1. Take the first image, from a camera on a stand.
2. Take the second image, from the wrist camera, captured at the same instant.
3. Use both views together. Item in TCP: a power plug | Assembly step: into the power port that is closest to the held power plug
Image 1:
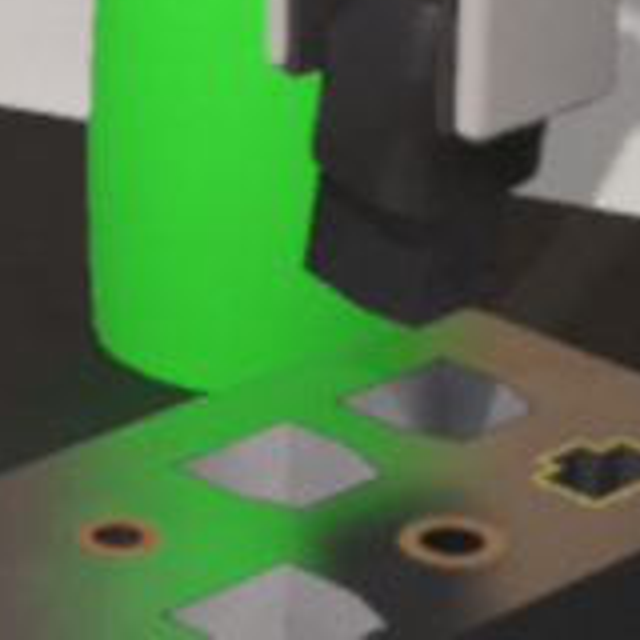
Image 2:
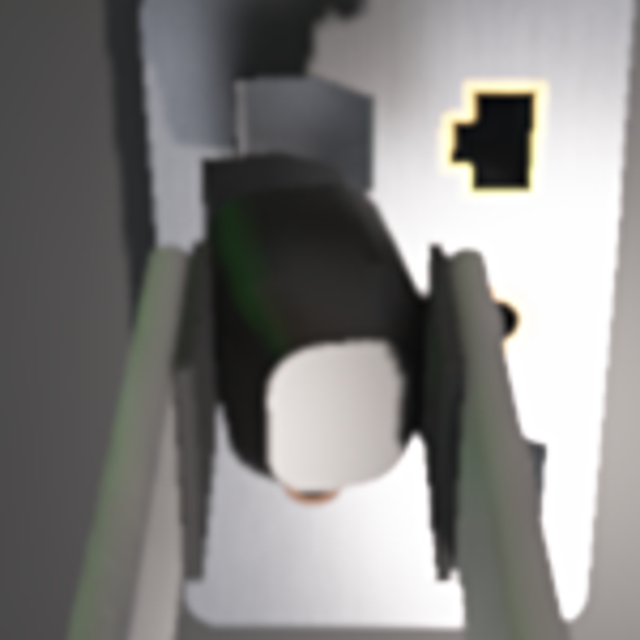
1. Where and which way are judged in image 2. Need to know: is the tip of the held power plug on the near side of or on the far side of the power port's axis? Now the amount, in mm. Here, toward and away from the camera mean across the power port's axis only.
Far side, 2.6 mm
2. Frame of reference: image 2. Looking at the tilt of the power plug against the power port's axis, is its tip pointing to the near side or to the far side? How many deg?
Near side, 2°
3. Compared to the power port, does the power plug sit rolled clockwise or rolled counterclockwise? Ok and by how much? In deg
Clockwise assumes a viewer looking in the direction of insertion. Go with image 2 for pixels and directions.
Clockwise, 1°
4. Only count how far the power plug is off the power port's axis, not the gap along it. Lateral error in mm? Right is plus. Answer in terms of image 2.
-3.4 mm
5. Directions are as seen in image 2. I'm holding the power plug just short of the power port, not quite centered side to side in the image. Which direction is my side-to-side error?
Leftward.
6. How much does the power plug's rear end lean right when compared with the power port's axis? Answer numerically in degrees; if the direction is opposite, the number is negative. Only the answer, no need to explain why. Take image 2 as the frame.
12
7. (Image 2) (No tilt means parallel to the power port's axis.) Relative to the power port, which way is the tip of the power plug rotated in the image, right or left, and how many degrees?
Left, 12 degrees
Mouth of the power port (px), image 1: (443, 402)
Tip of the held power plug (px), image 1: (403, 282)
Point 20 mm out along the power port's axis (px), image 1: (450, 206)
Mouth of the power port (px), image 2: (305, 146)
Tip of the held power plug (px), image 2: (269, 216)
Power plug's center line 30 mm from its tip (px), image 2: (331, 389)
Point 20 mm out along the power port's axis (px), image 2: (303, 232)
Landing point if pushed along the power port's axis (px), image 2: (272, 167)
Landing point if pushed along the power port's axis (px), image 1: (399, 397)
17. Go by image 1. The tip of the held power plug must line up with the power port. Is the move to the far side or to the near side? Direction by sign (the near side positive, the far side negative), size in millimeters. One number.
0.6
